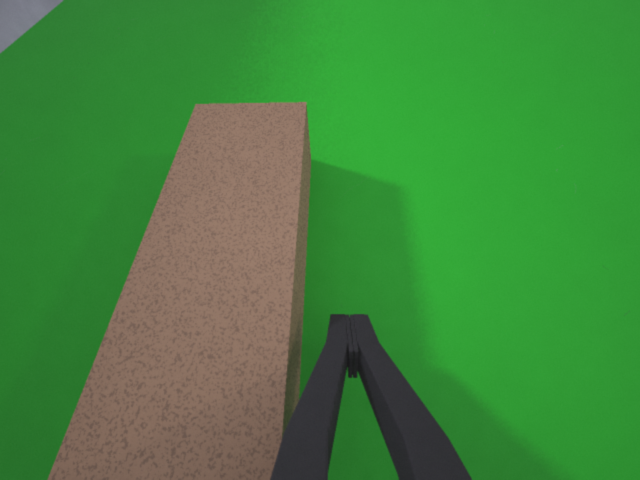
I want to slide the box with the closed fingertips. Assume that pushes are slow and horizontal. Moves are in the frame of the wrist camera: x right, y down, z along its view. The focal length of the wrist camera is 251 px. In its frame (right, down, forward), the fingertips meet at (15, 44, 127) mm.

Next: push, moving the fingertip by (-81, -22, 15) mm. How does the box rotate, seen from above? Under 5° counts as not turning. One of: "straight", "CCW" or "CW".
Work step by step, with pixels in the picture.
The push goes from (348, 326) to (202, 277).
In the picture, it goes mostly left.
The center of mass is at (237, 249).
The push's line passes below the center of mass.
Pushing left, below the center of mass, turns it clockwise.
Answer: CW
